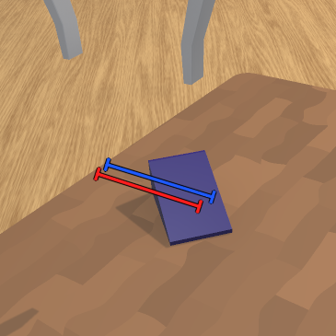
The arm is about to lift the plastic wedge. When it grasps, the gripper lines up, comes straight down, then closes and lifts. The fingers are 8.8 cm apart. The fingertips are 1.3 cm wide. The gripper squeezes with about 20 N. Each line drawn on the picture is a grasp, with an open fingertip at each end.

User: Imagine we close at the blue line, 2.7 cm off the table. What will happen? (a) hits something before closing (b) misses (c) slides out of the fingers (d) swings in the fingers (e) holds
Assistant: b
